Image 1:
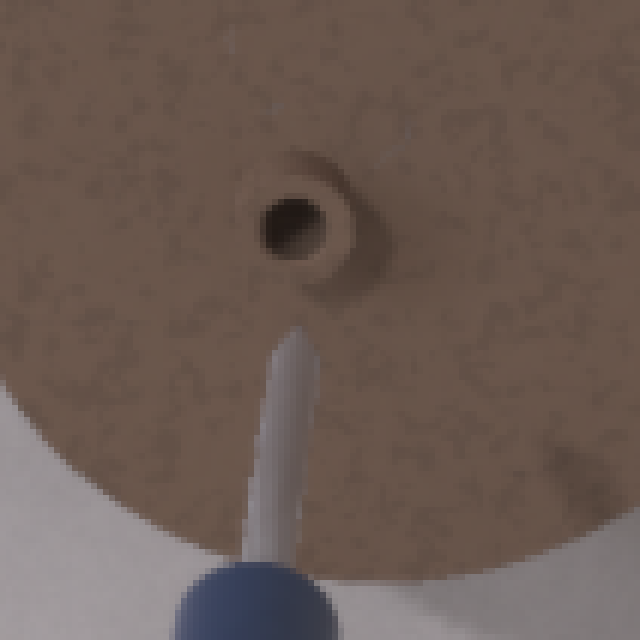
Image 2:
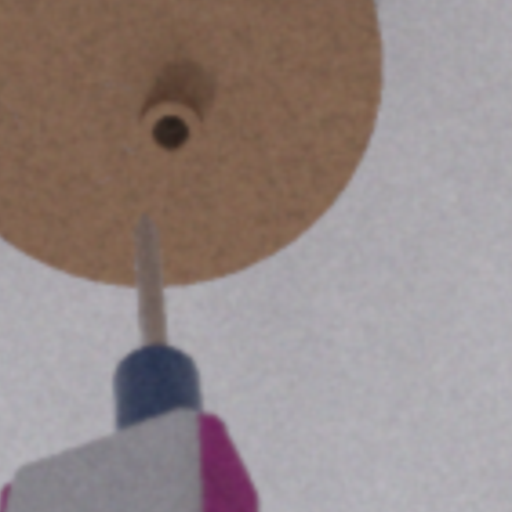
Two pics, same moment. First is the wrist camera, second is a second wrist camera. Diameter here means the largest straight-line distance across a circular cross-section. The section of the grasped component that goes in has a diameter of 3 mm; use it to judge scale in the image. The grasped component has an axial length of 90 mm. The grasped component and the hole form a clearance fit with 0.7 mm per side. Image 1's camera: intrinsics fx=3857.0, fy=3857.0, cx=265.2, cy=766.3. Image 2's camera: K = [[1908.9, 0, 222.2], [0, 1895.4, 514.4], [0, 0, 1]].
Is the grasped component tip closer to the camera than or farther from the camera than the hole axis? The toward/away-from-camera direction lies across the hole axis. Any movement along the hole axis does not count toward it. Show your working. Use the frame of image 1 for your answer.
Image 1: tip at [299, 329], hole at [294, 231]
Image 2: tip at [144, 214], hole at [170, 132]
Let g be the gap along the axis, d the offset away from image 1's camera, and s the offset to the right in image 1
s ≈ 0.2 mm
In image 1 it looks 5.8 mm out along the axis: 0.42 g + 0.91 d = 5.8
In image 2 it looks 9.3 mm out along the axis: 0.39 g - 0.42 d - 0.82 s = 9.3
Solving: g = 20.8 mm, d = -3.2 mm
=> Closer
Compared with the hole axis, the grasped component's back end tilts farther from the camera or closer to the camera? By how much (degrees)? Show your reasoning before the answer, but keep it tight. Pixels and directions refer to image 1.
Tip at [299, 329]
30 mm back along its center line: [263, 586]
If it were straight, that would be at [305, 577]
The difference has a component of 8.9 px farther from the camera
At about 16.27 px/mm, that's 8.9 / 16.27 = 0.5 mm
Its back end leans asin(0.5 / 30) = 1° that way, so its tip points closer to the camera
=> Farther, 1°
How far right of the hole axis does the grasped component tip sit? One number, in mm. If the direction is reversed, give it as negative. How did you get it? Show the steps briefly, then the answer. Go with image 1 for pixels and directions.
Tip at [299, 329], hole at [294, 231]
Gap along the axis ≈ 20.9 mm
Pushed straight in, it lands at [296, 186]
Its miss has a component of 2.8 px right
Scale that way ≈ 15.44 px/mm
Offset = 2.8 / 15.44 = 0.2 mm
=> 0.2
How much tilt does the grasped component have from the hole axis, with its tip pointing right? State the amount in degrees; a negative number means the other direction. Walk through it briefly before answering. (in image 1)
Tip at [299, 329]
30 mm back along its center line: [263, 586]
If it were straight, that would be at [305, 577]
The difference has a component of 42.1 px left
At about 18.71 px/mm, that's 42.1 / 18.71 = 2.3 mm
Its back end leans asin(2.3 / 30) = 4° that way, so its tip points right
=> 4
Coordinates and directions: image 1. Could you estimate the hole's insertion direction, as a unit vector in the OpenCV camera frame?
[0.00, -0.54, 0.84]
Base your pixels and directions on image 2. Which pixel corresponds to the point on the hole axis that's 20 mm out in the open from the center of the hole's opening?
[170, 200]
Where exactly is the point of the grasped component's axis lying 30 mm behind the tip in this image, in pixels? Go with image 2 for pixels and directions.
[155, 355]
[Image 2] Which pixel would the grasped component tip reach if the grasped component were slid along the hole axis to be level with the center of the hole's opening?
[147, 141]
